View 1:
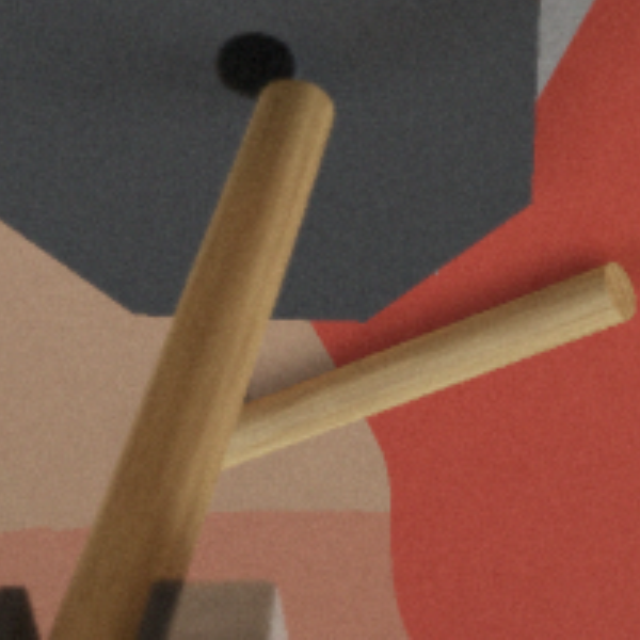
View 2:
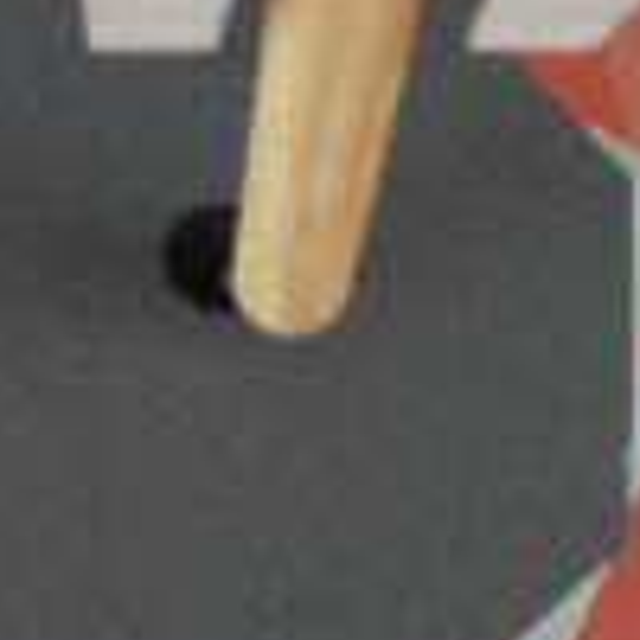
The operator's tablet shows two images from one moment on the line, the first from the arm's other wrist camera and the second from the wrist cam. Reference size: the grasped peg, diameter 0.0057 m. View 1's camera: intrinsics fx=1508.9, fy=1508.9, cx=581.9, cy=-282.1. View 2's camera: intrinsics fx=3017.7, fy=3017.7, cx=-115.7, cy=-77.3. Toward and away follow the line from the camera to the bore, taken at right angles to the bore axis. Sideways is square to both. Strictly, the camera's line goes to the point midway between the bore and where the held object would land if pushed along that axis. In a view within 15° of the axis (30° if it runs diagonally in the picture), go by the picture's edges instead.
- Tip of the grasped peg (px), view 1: (296, 109)
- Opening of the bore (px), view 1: (256, 66)
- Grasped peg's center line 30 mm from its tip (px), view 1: (172, 455)
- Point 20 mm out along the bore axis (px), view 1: (197, 264)
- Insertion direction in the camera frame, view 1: [0.00, -0.43, 0.90]
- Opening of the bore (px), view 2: (221, 254)
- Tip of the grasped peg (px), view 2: (290, 280)
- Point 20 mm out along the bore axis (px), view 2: (266, 129)
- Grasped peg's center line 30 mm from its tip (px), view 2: (330, 77)
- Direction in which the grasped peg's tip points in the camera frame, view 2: [0.07, 0.39, 0.92]
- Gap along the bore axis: 3 mm
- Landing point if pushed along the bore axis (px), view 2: (284, 294)
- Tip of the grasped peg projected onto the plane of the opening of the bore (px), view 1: (301, 86)
